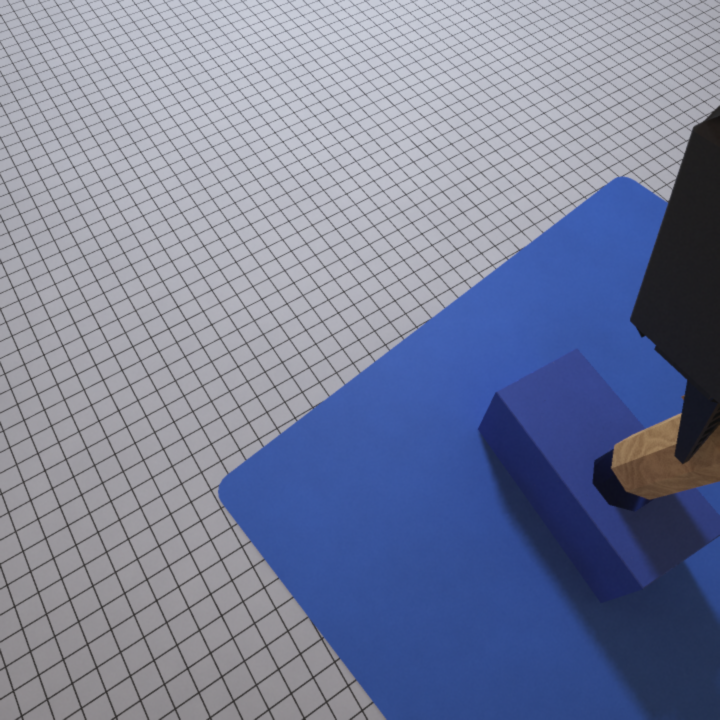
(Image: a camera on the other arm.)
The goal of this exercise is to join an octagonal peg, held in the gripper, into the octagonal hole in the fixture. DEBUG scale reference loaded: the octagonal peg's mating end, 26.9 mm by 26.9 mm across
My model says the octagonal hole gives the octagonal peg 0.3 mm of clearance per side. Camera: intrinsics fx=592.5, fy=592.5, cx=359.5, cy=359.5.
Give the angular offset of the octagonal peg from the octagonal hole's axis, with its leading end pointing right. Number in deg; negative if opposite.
-9
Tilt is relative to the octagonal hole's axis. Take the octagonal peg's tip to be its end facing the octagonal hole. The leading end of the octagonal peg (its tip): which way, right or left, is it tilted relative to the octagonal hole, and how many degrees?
Left, 9°
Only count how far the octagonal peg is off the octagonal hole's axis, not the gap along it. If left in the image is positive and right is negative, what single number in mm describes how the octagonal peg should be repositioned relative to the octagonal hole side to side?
+4.0 mm
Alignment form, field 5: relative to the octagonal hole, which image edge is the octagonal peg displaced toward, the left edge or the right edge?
Right edge
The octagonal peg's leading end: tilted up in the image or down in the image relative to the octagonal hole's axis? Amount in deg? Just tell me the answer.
up, 6°
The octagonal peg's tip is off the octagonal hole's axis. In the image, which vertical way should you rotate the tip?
Down
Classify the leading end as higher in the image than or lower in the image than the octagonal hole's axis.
higher
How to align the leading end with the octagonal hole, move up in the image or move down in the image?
down
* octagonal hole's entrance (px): (623, 479)
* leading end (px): (641, 466)
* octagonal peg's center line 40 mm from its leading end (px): (703, 444)
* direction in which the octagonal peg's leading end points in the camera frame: [-0.16, 0.37, 0.91]
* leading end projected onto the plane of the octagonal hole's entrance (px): (631, 474)
